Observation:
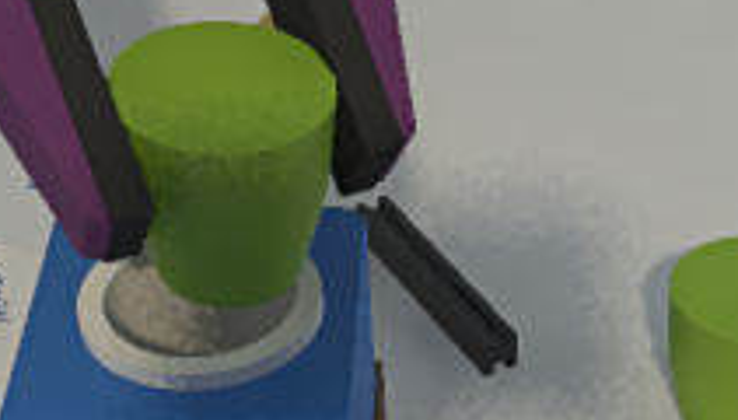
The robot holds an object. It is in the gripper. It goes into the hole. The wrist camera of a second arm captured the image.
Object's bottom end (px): (229, 259)
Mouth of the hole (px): (200, 294)
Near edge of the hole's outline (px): (208, 356)
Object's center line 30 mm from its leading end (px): (221, 87)
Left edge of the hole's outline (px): (102, 306)
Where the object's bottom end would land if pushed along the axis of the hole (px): (233, 293)
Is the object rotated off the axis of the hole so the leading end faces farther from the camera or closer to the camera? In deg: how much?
Farther, 3.1°
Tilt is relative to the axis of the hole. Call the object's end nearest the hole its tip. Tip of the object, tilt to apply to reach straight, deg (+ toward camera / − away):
3.1°
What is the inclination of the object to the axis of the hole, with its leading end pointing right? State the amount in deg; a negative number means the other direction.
-4.3
